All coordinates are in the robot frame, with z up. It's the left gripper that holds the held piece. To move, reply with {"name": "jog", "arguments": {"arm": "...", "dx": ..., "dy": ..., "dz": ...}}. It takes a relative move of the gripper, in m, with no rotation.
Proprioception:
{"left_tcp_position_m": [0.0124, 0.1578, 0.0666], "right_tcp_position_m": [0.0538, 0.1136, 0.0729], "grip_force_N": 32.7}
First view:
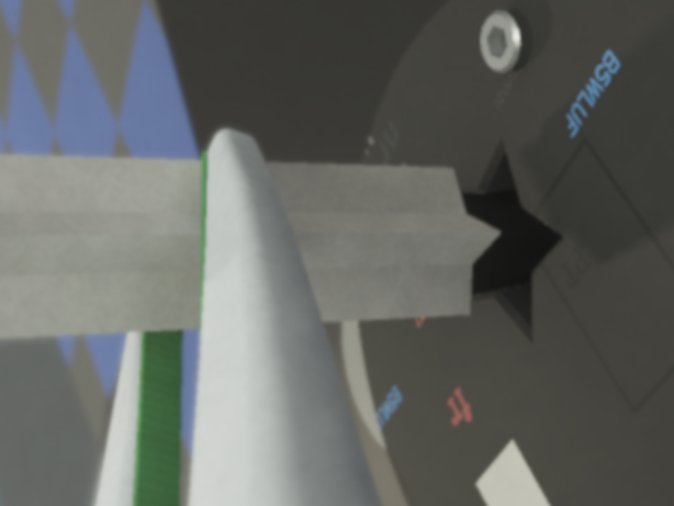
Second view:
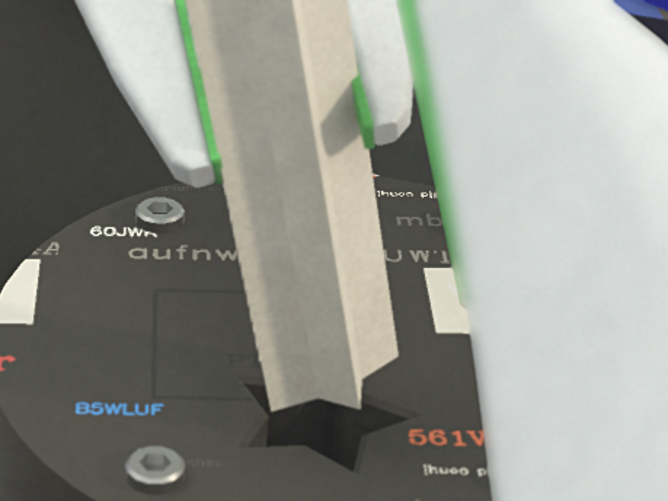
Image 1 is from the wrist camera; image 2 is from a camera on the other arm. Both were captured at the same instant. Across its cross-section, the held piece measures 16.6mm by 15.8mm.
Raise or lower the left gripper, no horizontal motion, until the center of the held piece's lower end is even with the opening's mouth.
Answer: {"name": "jog", "arguments": {"arm": "left", "dx": 0.0000, "dy": 0.0000, "dz": -0.0065}}
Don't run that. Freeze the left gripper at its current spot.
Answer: {"name": "jog", "arguments": {"arm": "left", "dx": 0.0000, "dy": 0.0000, "dz": 0.0000}}
